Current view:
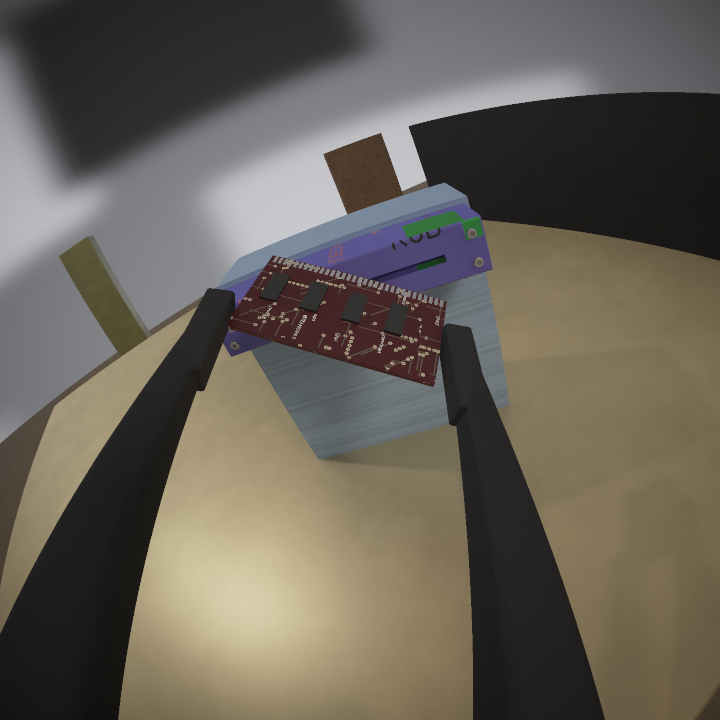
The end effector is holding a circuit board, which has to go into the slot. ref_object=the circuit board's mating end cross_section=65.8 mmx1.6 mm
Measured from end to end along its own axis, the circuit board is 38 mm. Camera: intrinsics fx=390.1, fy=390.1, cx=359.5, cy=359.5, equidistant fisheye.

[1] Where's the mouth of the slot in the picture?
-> (364, 284)
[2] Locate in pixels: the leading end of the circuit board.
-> (358, 277)
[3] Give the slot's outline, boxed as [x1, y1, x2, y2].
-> [285, 254, 446, 315]
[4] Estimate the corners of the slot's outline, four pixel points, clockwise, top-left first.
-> (285, 308), (444, 254), (446, 261), (288, 315)
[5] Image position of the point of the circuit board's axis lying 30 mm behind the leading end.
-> (333, 336)
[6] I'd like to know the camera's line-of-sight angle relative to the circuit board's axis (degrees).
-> 40°
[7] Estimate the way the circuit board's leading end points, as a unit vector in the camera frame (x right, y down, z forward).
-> [0.24, -0.74, 0.62]
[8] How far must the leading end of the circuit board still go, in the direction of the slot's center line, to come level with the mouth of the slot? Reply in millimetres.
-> 11 mm
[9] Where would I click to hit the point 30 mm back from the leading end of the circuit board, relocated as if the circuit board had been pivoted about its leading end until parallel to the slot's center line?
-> (359, 314)
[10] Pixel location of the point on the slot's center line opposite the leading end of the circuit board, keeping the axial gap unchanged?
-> (365, 296)
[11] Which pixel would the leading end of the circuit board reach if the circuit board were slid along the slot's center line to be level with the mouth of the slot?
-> (357, 266)
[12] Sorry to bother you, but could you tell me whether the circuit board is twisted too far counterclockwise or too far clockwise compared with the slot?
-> Clockwise
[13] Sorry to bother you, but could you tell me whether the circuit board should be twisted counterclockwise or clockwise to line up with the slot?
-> Counterclockwise
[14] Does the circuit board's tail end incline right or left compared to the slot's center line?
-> Left
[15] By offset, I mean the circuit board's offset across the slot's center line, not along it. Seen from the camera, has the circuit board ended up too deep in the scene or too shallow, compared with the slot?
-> Too shallow
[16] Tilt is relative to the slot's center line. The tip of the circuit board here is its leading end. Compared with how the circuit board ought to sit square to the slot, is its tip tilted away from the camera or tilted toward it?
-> Toward it
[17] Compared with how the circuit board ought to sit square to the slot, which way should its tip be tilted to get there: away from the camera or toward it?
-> Away from the camera
